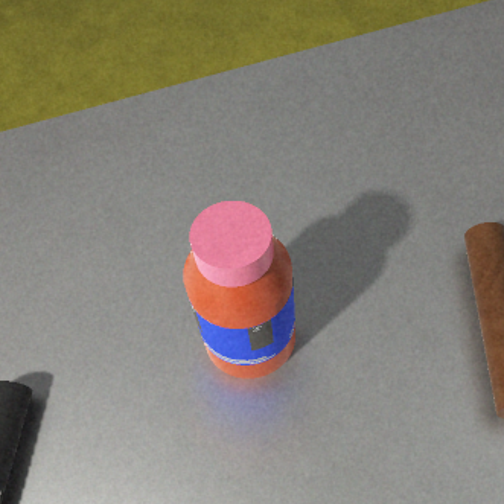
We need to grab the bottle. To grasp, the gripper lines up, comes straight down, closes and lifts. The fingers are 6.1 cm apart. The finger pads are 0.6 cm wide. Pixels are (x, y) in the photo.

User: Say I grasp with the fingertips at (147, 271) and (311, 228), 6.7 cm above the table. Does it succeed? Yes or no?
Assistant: Yes
